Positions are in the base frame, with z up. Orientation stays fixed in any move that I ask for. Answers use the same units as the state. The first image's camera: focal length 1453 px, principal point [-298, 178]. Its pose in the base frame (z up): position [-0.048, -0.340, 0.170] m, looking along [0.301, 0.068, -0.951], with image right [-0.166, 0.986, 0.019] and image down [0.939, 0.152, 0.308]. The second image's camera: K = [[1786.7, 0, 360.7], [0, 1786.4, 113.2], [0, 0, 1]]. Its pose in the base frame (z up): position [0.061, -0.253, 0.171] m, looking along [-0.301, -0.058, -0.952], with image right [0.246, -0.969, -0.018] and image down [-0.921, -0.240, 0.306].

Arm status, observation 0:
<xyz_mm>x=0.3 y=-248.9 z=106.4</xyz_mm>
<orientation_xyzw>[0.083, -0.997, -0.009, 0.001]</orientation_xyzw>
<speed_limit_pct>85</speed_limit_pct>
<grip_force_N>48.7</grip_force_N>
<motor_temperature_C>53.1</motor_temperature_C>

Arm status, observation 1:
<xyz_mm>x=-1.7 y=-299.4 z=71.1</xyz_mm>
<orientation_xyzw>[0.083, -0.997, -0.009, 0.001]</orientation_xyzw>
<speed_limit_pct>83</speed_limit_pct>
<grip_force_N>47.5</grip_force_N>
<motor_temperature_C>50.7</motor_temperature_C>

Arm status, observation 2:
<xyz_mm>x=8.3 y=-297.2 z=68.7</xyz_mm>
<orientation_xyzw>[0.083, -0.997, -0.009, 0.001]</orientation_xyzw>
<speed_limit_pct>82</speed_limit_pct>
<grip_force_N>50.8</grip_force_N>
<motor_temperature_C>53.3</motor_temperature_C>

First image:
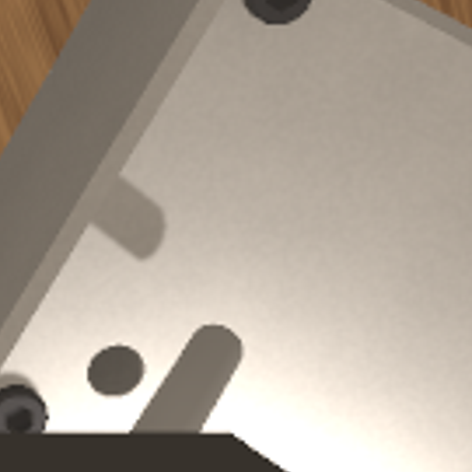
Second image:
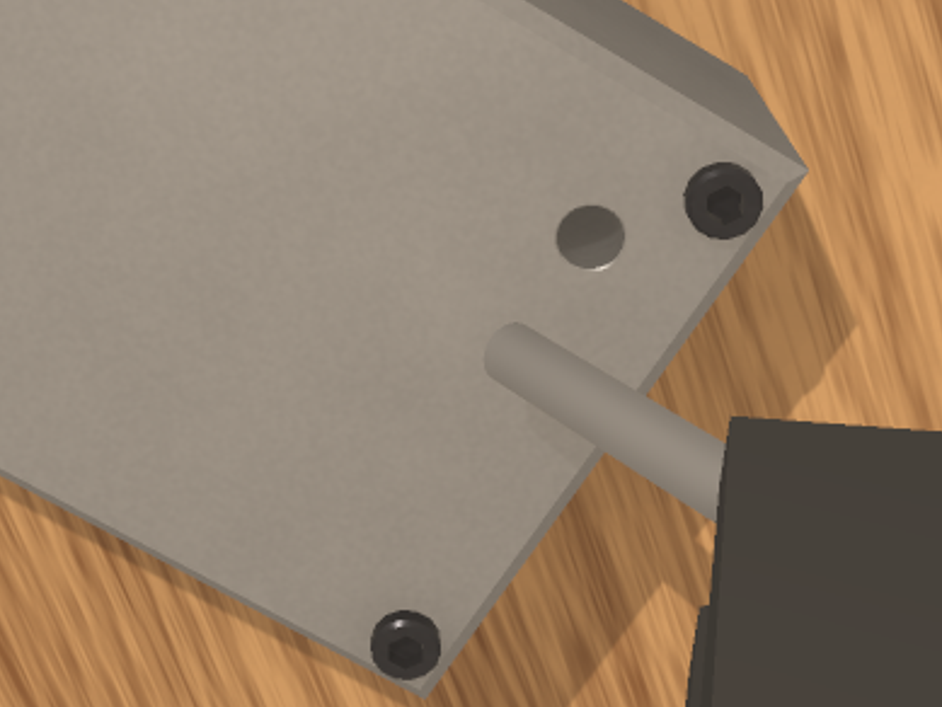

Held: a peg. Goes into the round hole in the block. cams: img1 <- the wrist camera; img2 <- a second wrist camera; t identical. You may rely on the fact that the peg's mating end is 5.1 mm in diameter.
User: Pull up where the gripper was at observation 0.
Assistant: x=0.3 y=-248.9 z=106.4
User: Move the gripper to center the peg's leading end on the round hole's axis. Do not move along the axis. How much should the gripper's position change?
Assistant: x=8.0 y=-5.8 z=0.0
